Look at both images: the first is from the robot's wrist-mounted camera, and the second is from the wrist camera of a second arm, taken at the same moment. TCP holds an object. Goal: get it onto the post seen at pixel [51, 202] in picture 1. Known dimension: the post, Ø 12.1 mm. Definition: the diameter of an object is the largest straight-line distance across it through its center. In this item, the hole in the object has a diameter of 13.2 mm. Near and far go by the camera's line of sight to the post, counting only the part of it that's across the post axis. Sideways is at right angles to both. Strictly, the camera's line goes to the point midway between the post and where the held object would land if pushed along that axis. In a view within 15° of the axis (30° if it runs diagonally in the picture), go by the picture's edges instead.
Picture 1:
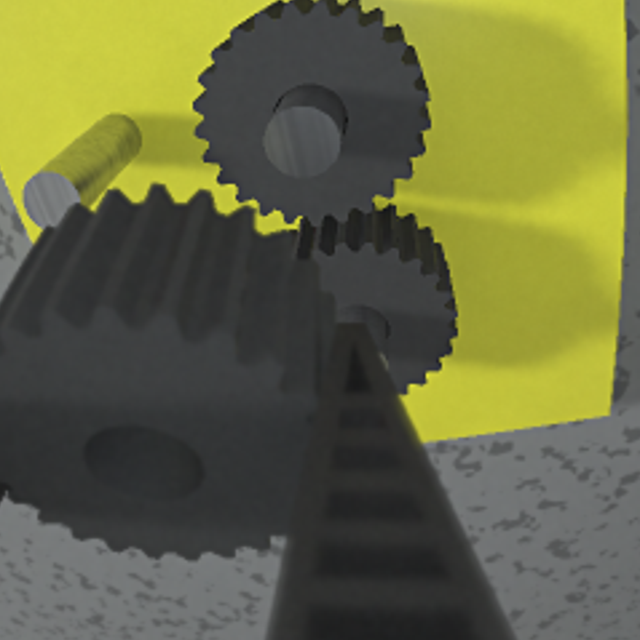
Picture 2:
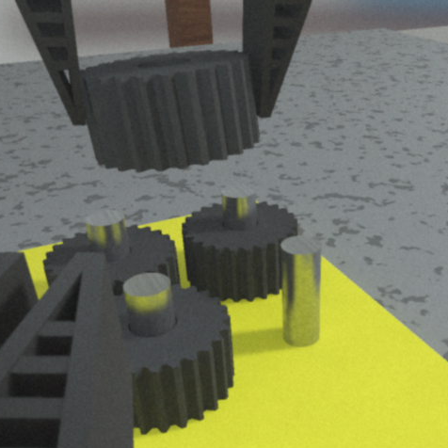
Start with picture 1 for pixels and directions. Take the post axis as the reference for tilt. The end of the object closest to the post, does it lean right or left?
It leans left.
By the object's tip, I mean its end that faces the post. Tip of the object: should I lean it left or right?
Right.
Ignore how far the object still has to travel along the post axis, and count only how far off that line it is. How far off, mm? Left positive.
-26.5 mm
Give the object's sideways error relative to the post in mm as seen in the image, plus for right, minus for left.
+26.5 mm
